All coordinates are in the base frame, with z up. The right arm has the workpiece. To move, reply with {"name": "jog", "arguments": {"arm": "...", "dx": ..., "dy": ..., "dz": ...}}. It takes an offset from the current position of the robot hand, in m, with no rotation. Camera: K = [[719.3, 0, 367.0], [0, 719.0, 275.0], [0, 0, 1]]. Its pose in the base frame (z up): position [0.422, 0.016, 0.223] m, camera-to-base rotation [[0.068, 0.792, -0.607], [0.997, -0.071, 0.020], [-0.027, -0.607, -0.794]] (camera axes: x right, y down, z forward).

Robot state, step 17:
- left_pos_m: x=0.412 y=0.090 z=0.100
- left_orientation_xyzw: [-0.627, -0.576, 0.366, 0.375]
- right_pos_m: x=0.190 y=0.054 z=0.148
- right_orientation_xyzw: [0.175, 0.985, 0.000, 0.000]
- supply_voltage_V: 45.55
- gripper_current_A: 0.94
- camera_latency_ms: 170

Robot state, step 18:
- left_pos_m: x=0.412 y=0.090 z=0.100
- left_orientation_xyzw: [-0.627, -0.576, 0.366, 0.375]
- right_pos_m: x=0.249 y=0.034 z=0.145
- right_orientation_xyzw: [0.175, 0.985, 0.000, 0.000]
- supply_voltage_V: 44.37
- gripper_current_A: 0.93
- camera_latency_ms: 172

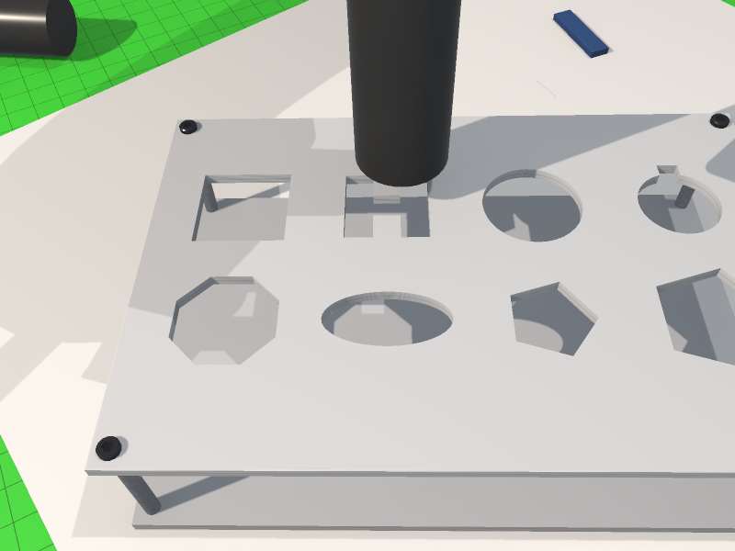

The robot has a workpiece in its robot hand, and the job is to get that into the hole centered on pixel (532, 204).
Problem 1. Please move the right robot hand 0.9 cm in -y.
{"name": "jog", "arguments": {"arm": "right", "dx": 0.000, "dy": -0.009, "dz": 0.000}}
